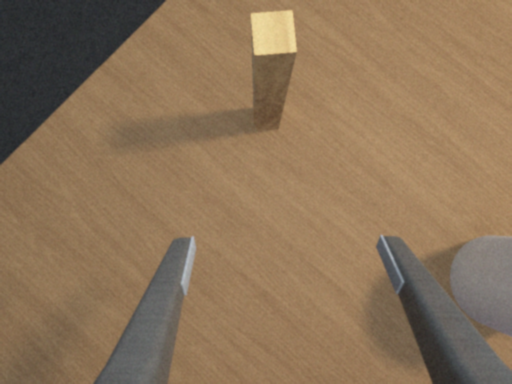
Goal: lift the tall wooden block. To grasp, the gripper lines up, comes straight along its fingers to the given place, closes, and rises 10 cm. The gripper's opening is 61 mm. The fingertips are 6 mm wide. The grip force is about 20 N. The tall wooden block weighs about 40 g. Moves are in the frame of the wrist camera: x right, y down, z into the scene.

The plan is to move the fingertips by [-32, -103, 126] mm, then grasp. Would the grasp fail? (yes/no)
yes

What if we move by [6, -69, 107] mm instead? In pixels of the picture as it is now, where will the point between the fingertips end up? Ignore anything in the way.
[279, 117]

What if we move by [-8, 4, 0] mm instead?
[263, 252]

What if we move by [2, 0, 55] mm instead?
[279, 223]

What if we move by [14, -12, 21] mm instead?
[316, 202]
